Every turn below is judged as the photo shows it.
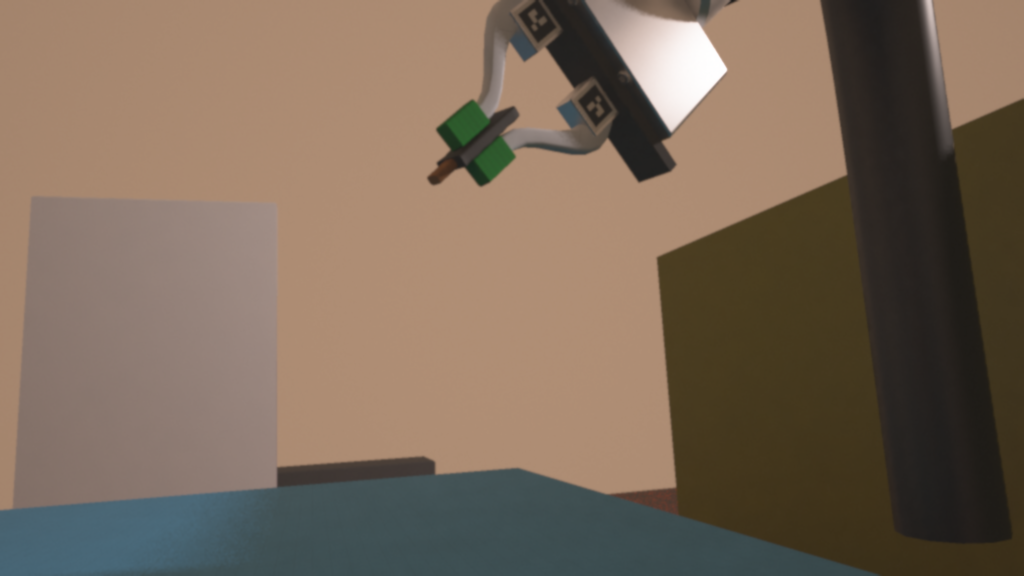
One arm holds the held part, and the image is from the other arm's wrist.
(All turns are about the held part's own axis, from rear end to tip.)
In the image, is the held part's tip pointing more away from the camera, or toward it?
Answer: Toward

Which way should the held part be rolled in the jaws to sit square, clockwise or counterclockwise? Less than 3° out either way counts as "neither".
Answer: Counterclockwise
